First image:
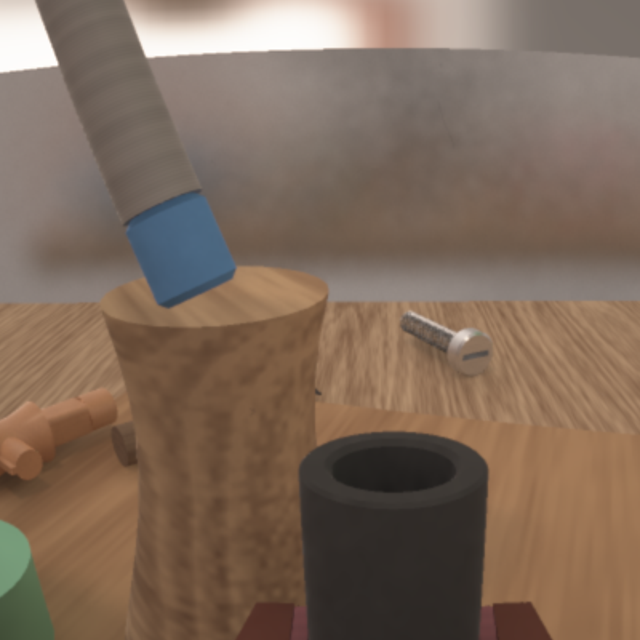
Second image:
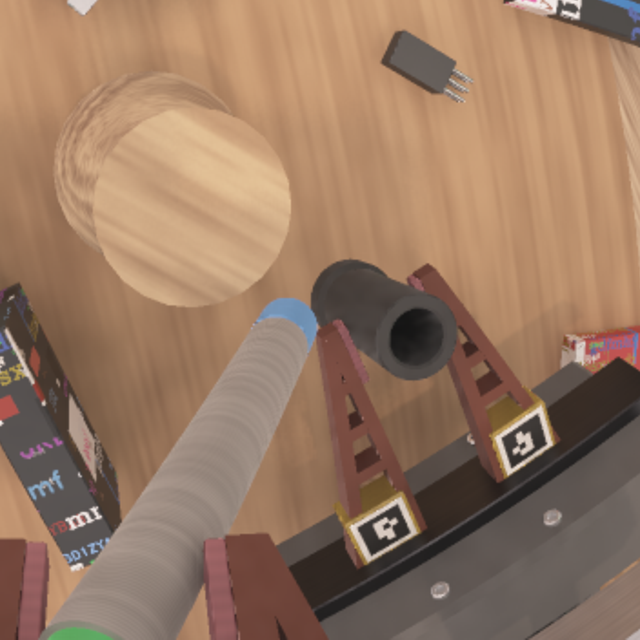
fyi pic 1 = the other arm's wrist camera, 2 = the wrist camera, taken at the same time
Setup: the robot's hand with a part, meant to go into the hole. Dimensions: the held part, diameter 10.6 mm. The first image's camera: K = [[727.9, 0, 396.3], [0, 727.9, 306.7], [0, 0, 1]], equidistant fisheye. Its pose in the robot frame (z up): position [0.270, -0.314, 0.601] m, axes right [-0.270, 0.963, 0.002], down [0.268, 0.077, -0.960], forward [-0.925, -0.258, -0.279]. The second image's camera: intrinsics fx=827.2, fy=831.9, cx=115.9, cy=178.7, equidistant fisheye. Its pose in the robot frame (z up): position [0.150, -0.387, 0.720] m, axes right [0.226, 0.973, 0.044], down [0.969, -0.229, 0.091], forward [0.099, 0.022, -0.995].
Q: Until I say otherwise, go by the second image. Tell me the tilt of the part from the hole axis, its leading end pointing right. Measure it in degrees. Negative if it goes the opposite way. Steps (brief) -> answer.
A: Leading end at (289, 323)
50 mm back along its center line: (217, 456)
If it were straight, that would be at (370, 397)
The difference has a component of 143.4 px left
At about 7.87 px/mm, that's 143.4 / 7.87 = 18.2 mm
Its back end leans asin(18.2 / 50) = 21° that way, so its leading end points right
=> 21

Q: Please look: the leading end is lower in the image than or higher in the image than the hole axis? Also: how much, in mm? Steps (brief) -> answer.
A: Leading end at (289, 323), hole at (417, 337)
Gap along the axis ≈ 13.0 mm
Pushed straight in, it lands at (275, 311)
Its miss has a component of 30.7 px up in the image
Scale that way ≈ 4.95 px/mm
Offset = 30.7 / 4.95 = 6.2 mm
=> Higher, 6.2 mm

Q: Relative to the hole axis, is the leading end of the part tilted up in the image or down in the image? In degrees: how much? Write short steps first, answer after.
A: Leading end at (289, 323)
50 mm back along its center line: (217, 456)
If it were straight, that would be at (370, 397)
The difference has a component of 63.2 px down in the image
At about 7.66 px/mm, that's 63.2 / 7.66 = 8.3 mm
Its back end leans asin(8.3 / 50) = 10° that way, so its leading end points up in the image
=> Up, 10°
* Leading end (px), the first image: (200, 293)
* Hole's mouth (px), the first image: (393, 463)
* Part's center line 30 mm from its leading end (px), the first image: (106, 72)
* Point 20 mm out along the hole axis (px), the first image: (393, 253)
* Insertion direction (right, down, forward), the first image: [0.00, 0.98, 0.19]
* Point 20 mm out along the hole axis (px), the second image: (455, 358)
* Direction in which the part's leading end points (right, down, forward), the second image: [0.37, -0.17, 0.91]
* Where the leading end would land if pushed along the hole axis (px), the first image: (206, 396)
